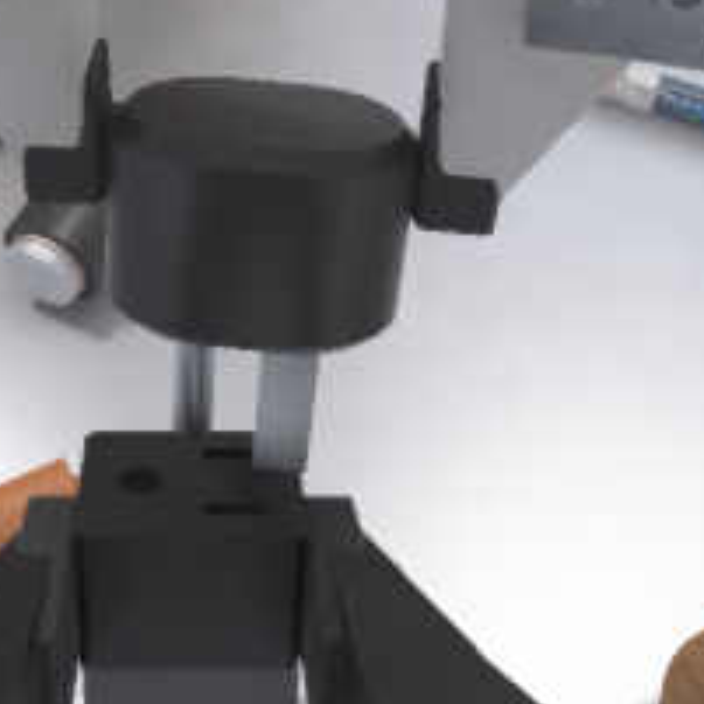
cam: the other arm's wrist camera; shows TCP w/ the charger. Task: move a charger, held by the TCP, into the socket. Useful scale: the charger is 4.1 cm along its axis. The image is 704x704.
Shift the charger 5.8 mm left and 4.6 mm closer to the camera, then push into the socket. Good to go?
Not yet. Swing the charger's rear end 2.7 degrees left and 4.7 degrees farther from the camera, pivoting on its tip. Twist it 7.0 degrees counterclockwise, as seen from its rear end. Then make that move, and guide it straight in.
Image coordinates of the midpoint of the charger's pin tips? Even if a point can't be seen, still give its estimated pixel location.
(240, 434)
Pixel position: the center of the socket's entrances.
(190, 480)
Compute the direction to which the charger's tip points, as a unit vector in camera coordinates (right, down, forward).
[-0.05, 0.77, 0.64]
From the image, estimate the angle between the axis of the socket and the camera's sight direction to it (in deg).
58.8 degrees
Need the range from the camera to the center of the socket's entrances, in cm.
15.5 cm
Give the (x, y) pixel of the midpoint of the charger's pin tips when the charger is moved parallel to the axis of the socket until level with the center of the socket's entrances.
(239, 461)
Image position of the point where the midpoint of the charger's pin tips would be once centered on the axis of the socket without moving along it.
(190, 453)
